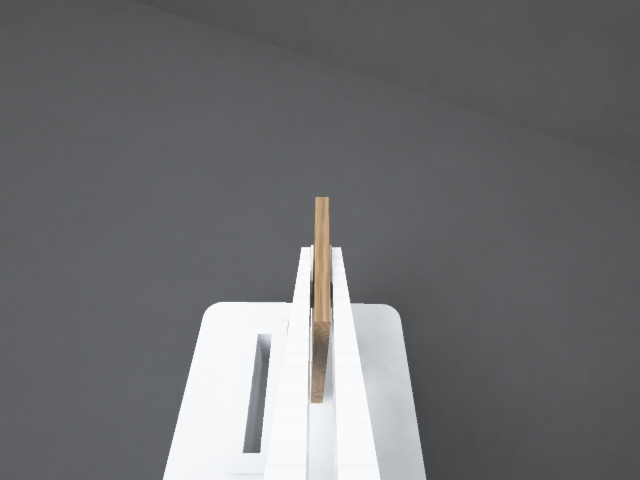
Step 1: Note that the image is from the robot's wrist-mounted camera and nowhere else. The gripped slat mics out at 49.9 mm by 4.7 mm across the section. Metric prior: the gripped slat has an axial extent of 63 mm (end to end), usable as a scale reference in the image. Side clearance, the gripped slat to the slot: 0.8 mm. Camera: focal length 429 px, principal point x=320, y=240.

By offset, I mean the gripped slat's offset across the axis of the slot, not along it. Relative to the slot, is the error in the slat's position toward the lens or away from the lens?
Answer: Away from the lens

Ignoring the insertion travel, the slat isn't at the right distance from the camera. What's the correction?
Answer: Bring it closer to the camera.

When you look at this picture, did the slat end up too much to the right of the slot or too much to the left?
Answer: right

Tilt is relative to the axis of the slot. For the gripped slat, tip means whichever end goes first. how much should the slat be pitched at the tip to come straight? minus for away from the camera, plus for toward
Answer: +5.8°

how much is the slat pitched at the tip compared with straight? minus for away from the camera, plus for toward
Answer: -5.8°
